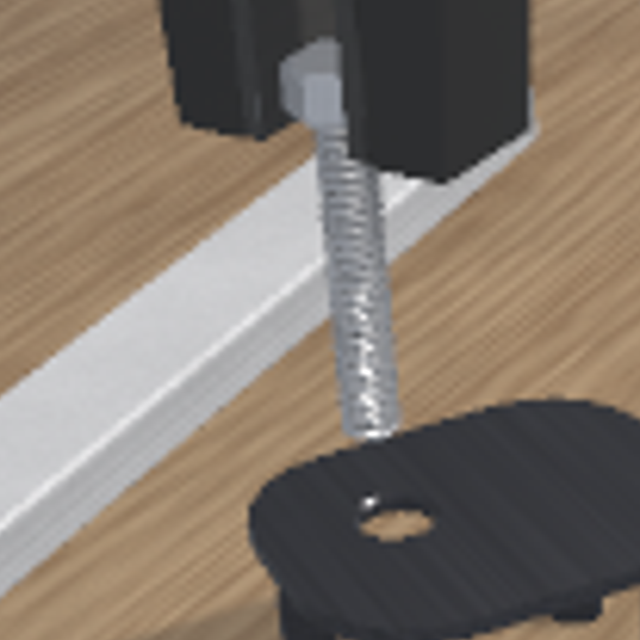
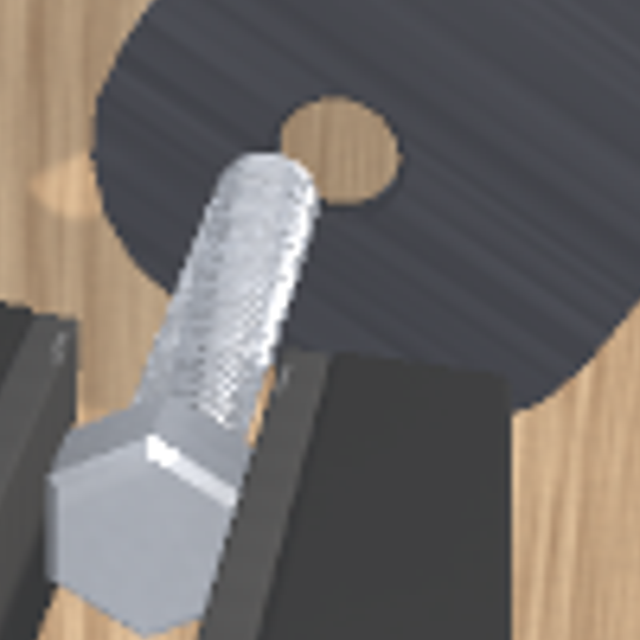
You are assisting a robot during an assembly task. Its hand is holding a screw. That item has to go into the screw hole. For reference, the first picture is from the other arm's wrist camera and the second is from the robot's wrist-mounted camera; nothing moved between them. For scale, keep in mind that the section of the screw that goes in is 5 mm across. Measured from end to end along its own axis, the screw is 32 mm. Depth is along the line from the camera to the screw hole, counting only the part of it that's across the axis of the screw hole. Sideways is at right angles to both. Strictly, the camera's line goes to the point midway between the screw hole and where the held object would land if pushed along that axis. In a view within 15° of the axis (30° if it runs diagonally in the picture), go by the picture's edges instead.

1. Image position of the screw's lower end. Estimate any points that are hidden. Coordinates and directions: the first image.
(371, 426)
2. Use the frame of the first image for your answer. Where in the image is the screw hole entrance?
(396, 514)
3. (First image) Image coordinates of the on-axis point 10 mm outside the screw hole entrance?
(387, 409)
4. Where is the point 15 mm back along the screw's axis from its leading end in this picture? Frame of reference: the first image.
(356, 263)
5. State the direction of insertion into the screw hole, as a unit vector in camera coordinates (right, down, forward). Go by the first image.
[0.13, 0.85, 0.50]
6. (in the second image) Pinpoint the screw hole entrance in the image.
(336, 159)
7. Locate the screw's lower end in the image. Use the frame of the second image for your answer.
(267, 197)
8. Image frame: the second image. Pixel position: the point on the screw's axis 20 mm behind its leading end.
(198, 392)
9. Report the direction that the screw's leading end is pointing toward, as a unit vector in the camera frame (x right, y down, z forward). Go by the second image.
[-0.02, -0.43, 0.90]
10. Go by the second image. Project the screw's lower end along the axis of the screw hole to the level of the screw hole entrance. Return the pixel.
(289, 138)
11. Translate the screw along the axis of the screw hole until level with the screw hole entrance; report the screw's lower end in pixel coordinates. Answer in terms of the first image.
(377, 502)
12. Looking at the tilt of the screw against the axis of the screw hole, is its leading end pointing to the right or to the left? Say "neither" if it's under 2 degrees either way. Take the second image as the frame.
neither
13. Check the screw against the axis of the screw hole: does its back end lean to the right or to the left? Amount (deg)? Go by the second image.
0 degrees
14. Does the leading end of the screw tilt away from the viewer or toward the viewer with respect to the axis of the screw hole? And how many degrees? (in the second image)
0 degrees
